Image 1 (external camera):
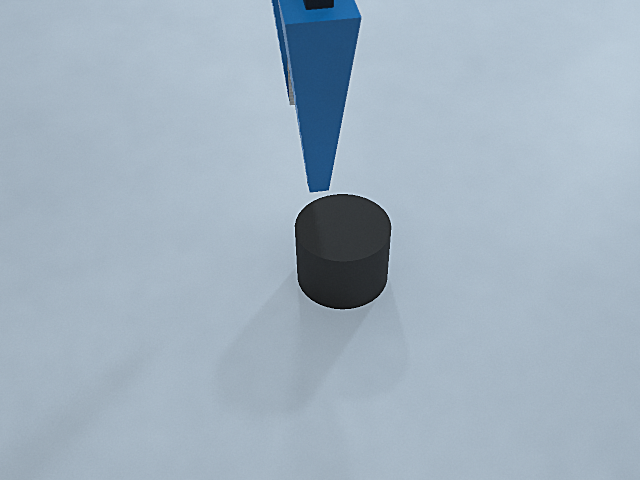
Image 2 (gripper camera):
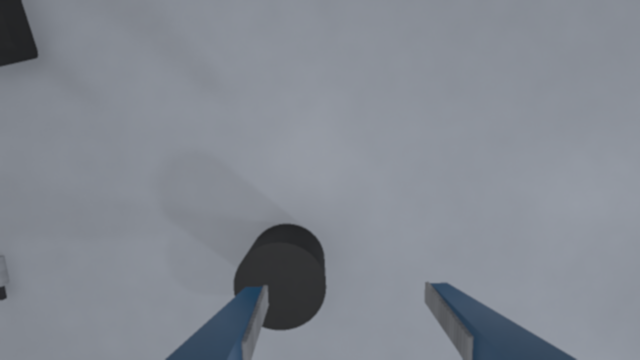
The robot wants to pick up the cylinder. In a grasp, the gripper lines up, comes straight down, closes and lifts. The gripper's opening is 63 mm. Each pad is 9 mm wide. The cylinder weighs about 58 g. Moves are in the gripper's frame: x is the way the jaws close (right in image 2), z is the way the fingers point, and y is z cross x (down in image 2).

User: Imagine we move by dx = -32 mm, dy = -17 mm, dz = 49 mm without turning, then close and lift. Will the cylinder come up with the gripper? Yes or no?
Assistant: No

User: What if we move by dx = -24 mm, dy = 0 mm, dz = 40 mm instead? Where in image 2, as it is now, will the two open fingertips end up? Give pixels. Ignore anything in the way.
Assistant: (236, 257) and (352, 255)

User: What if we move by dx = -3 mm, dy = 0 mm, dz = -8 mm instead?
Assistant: (256, 306) and (424, 302)
